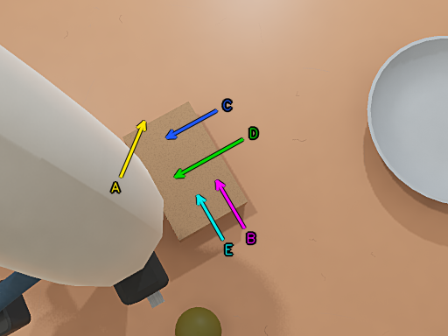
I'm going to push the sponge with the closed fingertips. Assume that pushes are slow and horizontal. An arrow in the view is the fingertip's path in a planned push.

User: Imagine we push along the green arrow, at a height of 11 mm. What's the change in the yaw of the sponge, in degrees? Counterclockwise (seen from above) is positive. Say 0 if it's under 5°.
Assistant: 0

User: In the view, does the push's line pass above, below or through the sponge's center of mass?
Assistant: Through it

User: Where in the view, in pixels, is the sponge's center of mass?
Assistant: [184, 171]

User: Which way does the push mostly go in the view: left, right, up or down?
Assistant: left

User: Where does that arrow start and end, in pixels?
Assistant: From [242, 139] to [175, 176]
